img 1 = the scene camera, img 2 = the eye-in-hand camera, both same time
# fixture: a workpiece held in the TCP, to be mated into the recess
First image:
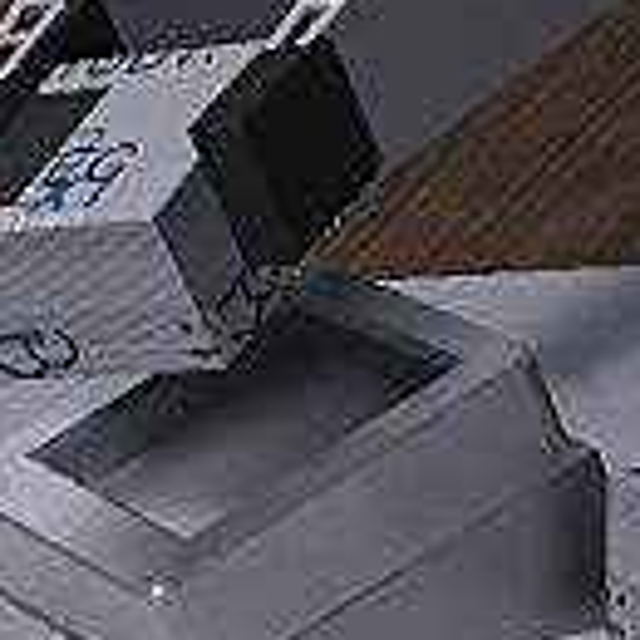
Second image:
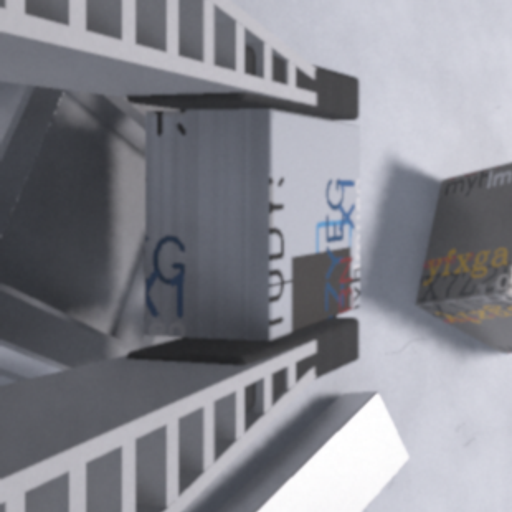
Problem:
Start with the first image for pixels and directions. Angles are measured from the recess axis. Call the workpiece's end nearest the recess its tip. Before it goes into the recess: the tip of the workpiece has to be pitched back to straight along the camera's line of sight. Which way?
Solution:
Toward the lens
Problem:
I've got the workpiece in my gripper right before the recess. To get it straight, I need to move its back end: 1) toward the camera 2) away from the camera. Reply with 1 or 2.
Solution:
2
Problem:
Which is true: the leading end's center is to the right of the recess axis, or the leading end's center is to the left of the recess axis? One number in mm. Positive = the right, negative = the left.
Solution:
-1
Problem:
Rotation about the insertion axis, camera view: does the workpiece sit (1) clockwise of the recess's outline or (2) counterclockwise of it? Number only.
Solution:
2
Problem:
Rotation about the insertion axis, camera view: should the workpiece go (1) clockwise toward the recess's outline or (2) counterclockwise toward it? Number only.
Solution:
1
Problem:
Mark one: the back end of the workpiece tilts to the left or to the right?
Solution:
left
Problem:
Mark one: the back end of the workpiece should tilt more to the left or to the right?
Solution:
right
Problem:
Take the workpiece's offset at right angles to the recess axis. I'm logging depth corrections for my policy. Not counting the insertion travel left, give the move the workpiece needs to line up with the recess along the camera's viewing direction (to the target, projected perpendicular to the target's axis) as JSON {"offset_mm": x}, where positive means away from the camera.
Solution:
{"offset_mm": 1}
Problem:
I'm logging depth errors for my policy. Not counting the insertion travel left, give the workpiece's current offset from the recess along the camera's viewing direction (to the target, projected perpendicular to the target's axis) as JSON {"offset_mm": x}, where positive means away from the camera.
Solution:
{"offset_mm": -1}
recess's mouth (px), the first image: (240, 409)
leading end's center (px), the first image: (177, 285)
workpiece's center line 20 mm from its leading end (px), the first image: (111, 153)
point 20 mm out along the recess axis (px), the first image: (181, 274)
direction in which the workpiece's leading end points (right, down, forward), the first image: [0.47, 0.76, 0.44]
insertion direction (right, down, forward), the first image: [0.43, 0.80, 0.41]
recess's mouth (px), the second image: (114, 216)
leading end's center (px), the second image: (207, 218)
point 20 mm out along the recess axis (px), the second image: (207, 217)
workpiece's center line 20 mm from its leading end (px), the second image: (308, 220)
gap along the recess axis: 19 mm
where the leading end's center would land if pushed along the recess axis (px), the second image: (119, 218)
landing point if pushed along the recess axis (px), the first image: (233, 414)
